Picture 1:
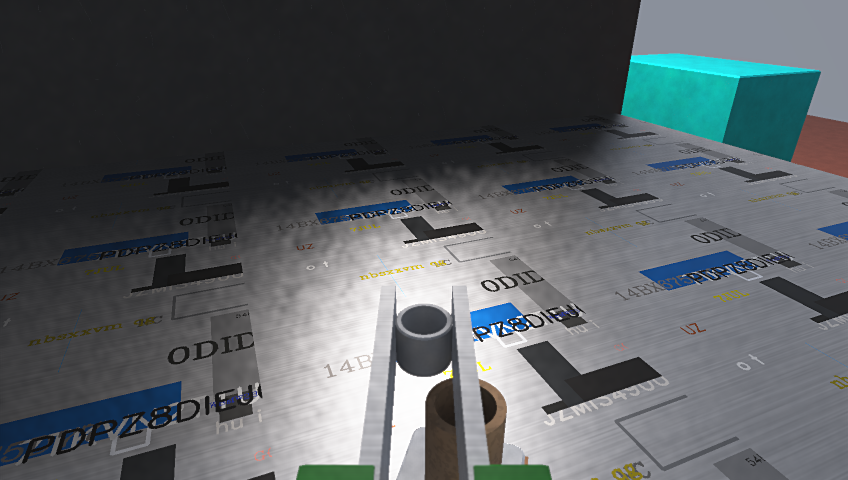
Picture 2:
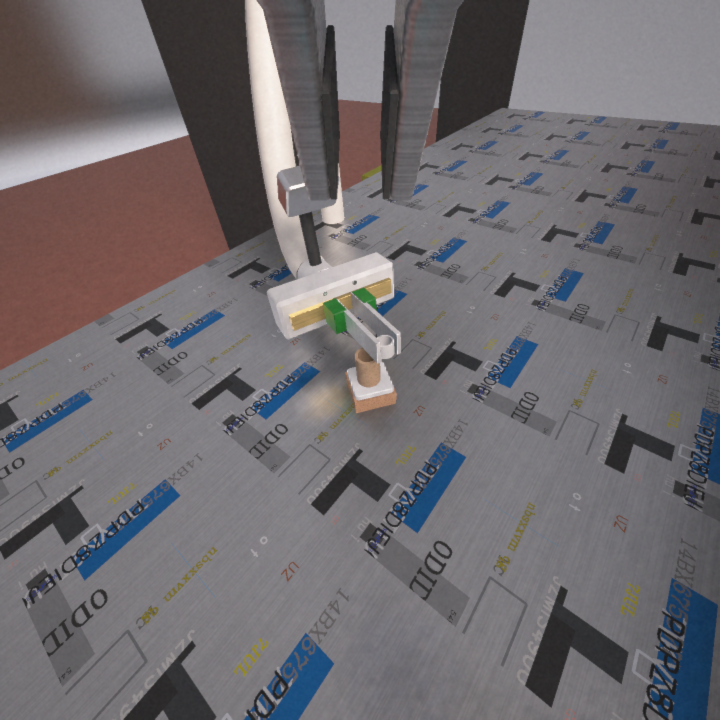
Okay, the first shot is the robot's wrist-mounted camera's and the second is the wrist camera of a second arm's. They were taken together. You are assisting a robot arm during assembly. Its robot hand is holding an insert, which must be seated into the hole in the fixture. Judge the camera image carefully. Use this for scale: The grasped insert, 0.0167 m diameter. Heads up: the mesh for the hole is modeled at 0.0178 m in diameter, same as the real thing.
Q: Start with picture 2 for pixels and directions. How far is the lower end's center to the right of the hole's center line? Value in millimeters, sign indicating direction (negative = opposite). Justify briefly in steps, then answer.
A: Lower end at [385, 352], hole at [367, 355]
Gap along the axis ≈ 6.9 mm
Pushed straight in, it lands at [385, 358]
Its miss has a component of 17.9 px to the right
Scale that way ≈ 1.08 px/mm
Offset = 17.9 / 1.08 = 16.6 mm
Answer: 16.6

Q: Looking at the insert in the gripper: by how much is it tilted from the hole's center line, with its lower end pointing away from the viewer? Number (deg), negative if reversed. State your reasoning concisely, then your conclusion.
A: If it were straight, the insert would be seen about 45° from end-on
It's seen about 48° from end-on
Its top leans 48 - 45 = 3° away from the viewer, so its lower end points toward the viewer
Answer: -3

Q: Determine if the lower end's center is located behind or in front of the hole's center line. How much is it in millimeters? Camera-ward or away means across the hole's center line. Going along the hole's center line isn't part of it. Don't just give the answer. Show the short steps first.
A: Picture 2: lower end at [385, 352], hole at [367, 355]
Picture 1: lower end at [423, 357], hole at [465, 404]
Let g be the gap along the axis, d the offset away from picture 2's camera, and s the offset to the right in picture 2
s ≈ 16.5 mm
In picture 2 it looks 1.1 mm out along the axis: 0.71 g + 0.71 d - 0.02 s = 1.1
In picture 1 it looks 12.6 mm out along the axis: 0.72 g - 0.64 d + 0.27 s = 12.6
Solving: g = 6.9 mm, d = -4.9 mm
Answer: in front, 4.9 mm
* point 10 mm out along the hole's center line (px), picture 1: [467, 377]
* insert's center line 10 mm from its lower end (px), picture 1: [424, 331]
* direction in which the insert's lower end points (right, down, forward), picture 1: [0.00, 0.87, 0.50]
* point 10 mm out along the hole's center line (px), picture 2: [366, 347]
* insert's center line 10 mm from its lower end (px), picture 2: [384, 344]
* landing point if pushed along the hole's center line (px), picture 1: [423, 375]
